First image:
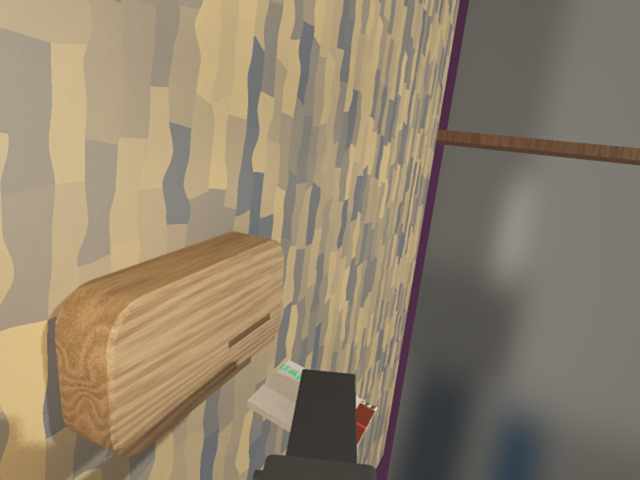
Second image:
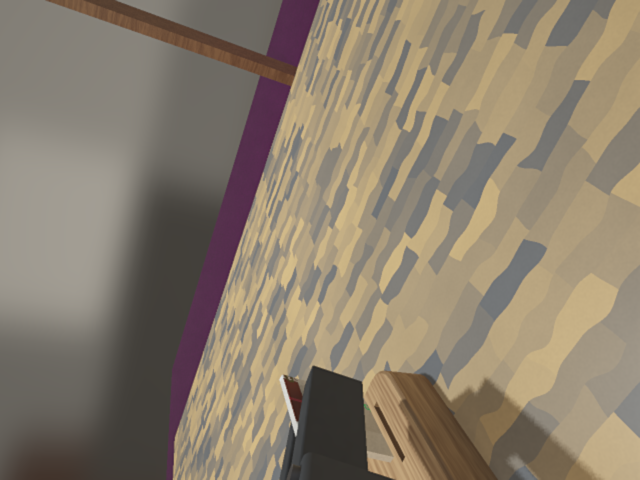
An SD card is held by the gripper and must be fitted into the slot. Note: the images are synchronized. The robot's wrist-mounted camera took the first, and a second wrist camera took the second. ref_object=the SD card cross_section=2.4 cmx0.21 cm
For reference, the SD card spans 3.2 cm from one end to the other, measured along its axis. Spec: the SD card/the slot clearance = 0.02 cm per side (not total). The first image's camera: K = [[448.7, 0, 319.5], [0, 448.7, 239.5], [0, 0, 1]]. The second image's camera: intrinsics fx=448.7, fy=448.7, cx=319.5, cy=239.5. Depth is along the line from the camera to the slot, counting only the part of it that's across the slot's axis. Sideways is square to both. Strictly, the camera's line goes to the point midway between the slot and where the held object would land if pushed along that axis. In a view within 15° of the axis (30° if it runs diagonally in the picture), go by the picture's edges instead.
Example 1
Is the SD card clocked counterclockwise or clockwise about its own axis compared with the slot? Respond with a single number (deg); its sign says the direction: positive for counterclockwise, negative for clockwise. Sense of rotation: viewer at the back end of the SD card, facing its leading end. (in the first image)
+1
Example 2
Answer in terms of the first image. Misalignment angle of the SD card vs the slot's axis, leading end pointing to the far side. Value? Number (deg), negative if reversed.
-7
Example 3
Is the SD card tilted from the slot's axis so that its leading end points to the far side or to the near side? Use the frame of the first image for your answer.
near side
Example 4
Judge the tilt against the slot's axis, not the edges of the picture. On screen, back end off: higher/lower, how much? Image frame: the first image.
Lower, 9°
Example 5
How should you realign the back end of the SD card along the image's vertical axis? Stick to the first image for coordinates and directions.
Tilt it up
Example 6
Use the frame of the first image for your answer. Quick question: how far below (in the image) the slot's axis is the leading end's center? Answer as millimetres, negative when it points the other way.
+13
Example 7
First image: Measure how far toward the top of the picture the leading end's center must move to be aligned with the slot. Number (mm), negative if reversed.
+13
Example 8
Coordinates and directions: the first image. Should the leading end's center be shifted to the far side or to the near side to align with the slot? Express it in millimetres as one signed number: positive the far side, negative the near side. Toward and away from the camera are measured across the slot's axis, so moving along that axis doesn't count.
+2
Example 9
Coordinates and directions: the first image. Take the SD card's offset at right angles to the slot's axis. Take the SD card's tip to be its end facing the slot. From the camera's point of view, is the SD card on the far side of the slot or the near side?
The near side
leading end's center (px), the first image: (268, 380)
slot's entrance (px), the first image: (250, 329)
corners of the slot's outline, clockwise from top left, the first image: (228, 341), (270, 312), (269, 319), (228, 349)
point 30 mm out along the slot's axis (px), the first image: (334, 356)
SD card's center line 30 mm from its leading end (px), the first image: (356, 431)
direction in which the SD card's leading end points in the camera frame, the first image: [-0.87, -0.38, 0.31]
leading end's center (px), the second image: (376, 428)
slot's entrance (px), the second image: (388, 429)
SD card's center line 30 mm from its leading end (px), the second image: (294, 406)
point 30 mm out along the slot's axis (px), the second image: (309, 426)
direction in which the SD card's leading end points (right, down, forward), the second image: [0.82, 0.38, 0.42]
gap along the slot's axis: 13 mm
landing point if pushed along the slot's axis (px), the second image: (411, 429)
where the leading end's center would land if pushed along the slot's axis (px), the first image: (233, 368)
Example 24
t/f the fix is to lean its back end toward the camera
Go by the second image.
false
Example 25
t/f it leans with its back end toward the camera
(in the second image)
true
